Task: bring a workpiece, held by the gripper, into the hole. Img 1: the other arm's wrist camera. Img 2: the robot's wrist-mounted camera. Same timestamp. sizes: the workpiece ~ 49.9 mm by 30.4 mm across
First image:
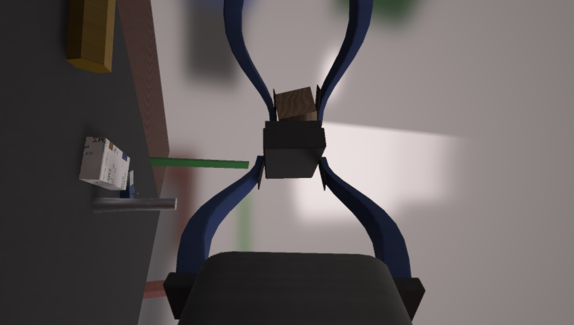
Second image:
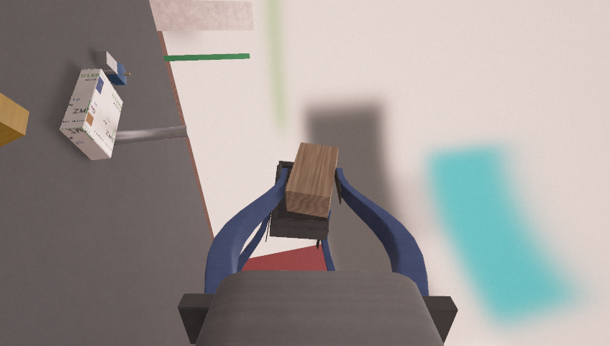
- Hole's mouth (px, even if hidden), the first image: [290, 140]
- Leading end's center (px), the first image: [300, 131]
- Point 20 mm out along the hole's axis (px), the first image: [289, 121]
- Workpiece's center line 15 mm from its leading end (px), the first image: [296, 116]
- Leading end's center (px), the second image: [313, 188]
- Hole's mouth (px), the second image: [301, 189]
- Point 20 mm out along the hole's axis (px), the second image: [304, 173]
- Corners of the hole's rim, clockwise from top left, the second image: [282, 163], [321, 167], [324, 219], [277, 216]
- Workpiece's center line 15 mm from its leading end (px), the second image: [313, 175]
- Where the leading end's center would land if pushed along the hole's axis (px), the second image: [312, 193]
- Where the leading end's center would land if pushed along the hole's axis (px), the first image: [300, 138]

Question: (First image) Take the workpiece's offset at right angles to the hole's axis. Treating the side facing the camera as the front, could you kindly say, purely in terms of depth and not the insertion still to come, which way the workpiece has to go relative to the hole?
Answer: Toward the back

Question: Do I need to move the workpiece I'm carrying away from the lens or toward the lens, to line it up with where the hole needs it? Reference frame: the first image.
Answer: I need to move it away from the lens.

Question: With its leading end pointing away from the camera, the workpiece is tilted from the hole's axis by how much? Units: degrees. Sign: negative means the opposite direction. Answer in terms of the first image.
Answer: 0.9

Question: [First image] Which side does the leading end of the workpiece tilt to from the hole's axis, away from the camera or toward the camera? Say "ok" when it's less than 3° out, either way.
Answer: ok

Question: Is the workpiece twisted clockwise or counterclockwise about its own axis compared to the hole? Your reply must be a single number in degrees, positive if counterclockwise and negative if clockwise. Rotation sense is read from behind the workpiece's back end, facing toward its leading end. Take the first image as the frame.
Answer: -11.0

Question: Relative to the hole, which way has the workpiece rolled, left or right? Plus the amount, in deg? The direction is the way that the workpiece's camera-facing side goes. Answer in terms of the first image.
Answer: Left, 11.0°

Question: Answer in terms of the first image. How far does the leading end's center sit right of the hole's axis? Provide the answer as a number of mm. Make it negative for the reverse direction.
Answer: 9

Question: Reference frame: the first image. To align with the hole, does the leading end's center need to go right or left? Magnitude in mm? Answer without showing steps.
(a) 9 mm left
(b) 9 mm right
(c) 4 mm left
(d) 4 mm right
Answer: a

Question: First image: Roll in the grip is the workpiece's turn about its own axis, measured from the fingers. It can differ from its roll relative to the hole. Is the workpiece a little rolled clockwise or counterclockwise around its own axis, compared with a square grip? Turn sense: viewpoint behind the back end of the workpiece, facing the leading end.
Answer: Clockwise

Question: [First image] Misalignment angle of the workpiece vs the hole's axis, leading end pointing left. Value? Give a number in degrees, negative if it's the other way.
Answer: -7.1

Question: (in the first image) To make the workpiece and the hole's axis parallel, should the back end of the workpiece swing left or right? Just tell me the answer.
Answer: Right

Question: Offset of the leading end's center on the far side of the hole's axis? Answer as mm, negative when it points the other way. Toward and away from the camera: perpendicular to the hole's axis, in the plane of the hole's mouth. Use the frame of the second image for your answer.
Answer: -2

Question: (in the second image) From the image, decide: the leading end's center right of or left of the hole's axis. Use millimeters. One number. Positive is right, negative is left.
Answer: 9

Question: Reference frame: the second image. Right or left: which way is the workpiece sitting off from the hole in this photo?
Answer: right
